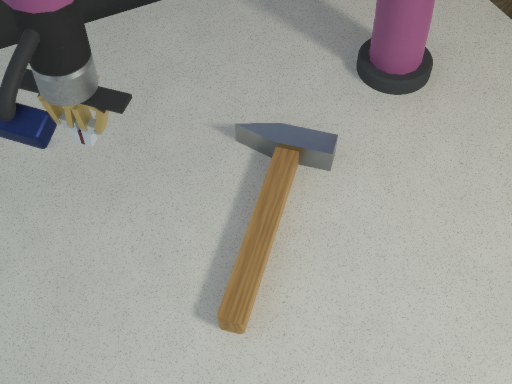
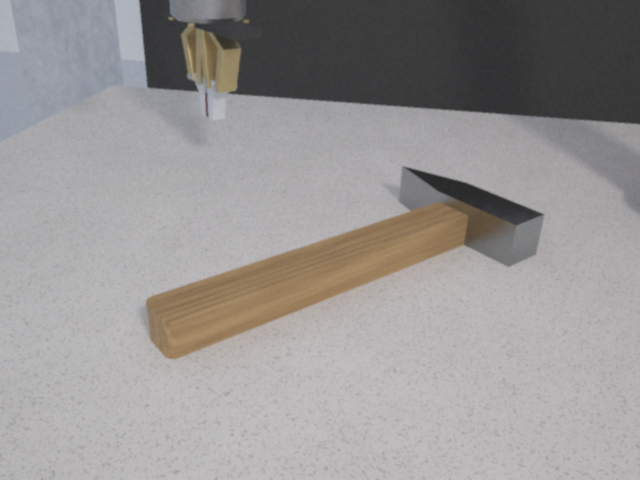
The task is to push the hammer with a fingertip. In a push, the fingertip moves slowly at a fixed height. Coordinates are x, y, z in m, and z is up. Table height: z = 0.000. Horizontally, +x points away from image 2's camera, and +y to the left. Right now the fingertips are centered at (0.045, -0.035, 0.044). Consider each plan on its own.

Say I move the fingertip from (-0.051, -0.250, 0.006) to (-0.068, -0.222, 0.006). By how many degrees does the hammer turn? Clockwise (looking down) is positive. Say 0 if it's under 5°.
0

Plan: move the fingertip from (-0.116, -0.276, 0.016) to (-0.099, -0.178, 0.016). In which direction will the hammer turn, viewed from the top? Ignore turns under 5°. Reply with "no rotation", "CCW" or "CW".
CW

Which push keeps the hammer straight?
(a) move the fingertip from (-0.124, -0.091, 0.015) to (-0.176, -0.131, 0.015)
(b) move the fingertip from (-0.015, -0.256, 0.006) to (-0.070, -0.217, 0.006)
(b)

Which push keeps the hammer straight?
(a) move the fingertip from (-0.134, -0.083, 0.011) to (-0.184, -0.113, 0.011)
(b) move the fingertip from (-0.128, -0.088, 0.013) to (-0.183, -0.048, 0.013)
(b)

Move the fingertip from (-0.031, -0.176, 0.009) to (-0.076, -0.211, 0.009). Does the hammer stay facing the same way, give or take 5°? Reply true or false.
true

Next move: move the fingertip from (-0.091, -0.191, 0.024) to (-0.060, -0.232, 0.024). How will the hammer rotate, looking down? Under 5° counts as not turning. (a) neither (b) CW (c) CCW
a

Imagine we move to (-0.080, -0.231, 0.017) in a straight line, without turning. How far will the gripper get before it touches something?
About 0.183 m

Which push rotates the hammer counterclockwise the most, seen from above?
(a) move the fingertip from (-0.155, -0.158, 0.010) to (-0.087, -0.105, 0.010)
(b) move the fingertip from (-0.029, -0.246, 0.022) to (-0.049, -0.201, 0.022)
(b)
